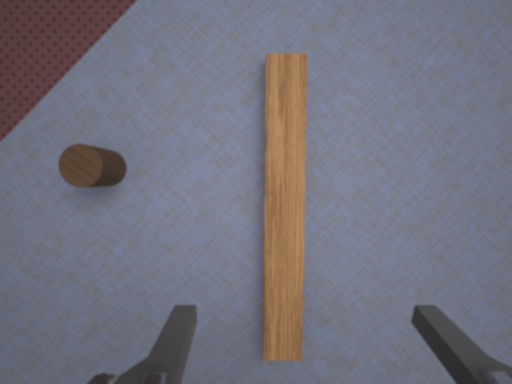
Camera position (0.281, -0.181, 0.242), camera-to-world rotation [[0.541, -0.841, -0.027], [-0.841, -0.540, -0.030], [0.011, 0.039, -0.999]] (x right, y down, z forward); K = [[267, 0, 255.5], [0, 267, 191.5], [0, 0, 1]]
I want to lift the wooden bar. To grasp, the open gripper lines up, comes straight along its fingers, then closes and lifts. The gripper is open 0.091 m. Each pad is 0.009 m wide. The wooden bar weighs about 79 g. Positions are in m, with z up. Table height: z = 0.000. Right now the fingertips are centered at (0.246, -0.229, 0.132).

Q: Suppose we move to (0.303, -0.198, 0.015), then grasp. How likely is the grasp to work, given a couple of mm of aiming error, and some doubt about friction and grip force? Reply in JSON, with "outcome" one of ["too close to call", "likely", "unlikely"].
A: {"outcome": "too close to call"}
